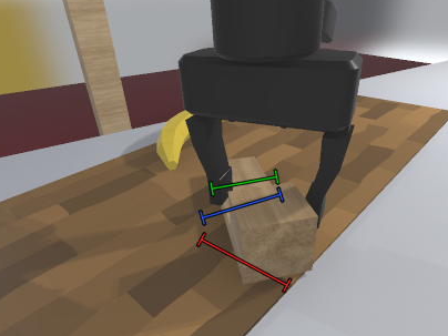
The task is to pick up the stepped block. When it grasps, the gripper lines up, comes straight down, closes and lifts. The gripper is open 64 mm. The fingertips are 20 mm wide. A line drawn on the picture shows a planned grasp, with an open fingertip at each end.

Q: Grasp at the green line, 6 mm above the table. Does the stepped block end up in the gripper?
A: Yes
